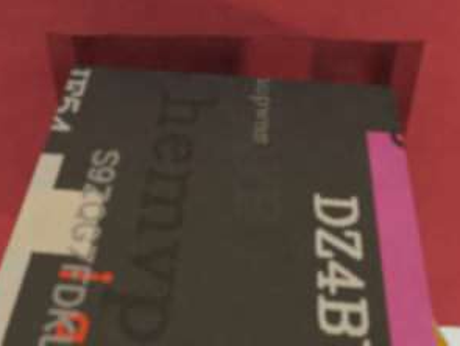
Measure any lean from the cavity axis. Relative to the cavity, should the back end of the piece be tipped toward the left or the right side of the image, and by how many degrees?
Toward the right side, 3 degrees
